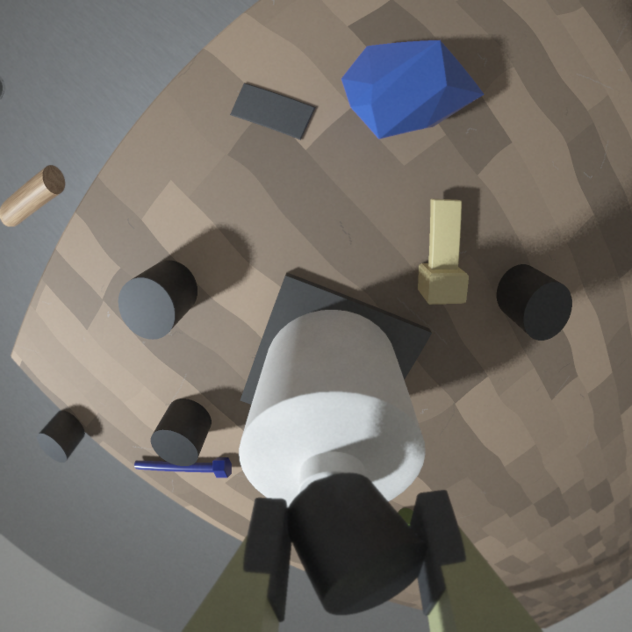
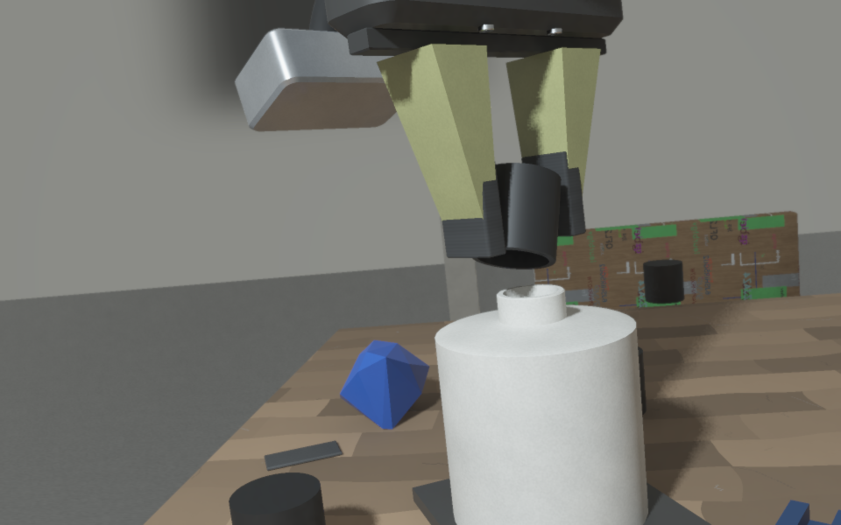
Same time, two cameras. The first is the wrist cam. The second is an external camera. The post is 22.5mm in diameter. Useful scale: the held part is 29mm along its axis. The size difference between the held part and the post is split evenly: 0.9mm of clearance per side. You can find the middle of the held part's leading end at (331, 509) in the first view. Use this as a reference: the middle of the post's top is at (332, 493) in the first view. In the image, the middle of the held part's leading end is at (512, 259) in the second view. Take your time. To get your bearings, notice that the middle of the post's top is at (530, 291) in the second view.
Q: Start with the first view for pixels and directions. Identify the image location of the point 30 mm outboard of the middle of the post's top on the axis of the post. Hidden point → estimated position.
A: (332, 575)
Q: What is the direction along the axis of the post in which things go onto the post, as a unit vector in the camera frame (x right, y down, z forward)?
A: [0.03, -0.40, 0.92]
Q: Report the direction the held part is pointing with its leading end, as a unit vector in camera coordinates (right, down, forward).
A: [-0.36, -0.22, 0.90]
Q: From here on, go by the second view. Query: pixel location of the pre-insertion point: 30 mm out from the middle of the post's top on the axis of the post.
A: (522, 201)
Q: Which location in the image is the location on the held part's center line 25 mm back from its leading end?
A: (518, 189)
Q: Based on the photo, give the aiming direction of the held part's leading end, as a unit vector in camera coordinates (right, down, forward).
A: [-0.10, 0.97, -0.23]
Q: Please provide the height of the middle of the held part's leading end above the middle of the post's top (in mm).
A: 10.6 mm
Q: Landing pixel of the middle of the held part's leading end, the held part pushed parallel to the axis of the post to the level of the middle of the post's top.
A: (515, 290)
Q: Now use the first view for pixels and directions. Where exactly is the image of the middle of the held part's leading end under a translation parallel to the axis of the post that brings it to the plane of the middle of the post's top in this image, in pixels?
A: (331, 482)
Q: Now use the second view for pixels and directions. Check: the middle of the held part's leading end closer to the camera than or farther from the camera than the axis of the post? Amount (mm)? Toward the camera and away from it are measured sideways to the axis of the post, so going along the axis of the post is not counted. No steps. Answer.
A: Farther, 3.8 mm
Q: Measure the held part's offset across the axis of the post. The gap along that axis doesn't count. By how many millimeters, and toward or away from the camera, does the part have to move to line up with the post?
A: 3.8 mm toward the camera.
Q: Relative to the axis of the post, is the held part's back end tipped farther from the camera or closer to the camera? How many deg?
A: Farther, 23°
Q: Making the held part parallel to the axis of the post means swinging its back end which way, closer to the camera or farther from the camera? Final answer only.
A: Closer
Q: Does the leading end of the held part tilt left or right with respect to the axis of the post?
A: Left
